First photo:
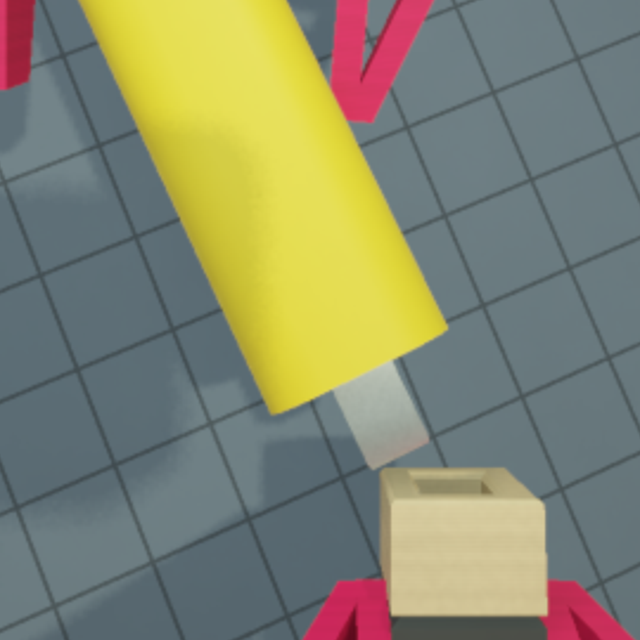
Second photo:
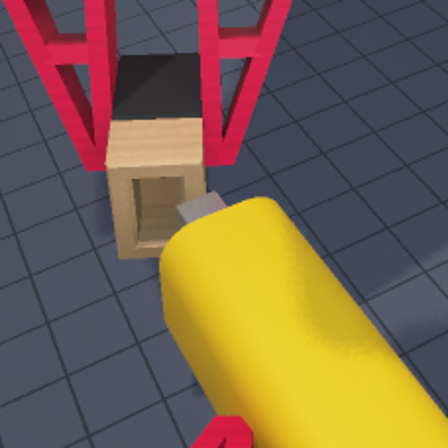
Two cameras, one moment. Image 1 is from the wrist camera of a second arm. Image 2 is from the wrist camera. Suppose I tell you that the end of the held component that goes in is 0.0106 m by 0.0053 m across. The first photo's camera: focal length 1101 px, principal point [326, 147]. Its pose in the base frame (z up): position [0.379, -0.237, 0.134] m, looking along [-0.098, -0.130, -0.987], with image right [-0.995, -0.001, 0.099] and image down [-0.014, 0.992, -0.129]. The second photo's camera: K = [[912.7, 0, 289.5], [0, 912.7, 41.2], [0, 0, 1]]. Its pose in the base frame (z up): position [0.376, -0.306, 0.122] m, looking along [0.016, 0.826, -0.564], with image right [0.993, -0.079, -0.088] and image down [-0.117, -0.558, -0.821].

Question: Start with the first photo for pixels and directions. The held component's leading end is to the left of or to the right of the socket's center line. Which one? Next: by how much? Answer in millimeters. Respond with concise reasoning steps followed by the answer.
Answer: Tip at [397, 448], socket at [454, 482]
Gap along the axis ≈ 2.8 mm
Pushed straight in, it lands at [397, 482]
Its miss has a component of 57.2 px to the left
Scale that way ≈ 11.94 px/mm
Offset = 57.2 / 11.94 = 4.8 mm
=> 4.8 mm left
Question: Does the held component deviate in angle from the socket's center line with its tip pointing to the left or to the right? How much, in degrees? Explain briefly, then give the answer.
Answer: Tip at [397, 448]
30 mm back along its center line: [246, 133]
If it were straight, that would be at [394, 100]
The difference has a component of 146.7 px to the left
At about 11.29 px/mm, that's 146.7 / 11.29 = 13.0 mm
Its tail end leans asin(13.0 / 30) = 26° that way, so its tip points to the right
=> 26 deg right
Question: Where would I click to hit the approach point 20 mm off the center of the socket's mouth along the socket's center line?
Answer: [450, 245]
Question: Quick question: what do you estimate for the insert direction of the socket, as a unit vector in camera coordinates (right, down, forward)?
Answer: [0.00, 0.99, -0.14]
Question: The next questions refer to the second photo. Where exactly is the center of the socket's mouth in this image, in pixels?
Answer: [158, 213]
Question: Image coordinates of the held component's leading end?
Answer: [196, 227]
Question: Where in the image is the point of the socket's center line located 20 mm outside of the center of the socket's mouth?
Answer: [151, 345]
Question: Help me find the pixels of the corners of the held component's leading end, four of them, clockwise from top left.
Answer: [175, 205], [213, 191], [216, 247], [180, 262]
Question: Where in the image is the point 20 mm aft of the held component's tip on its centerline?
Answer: [275, 344]
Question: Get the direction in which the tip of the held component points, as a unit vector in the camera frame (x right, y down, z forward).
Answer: [-0.50, -0.50, 0.70]
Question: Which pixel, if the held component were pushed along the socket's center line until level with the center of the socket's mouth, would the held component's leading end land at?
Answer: [196, 211]
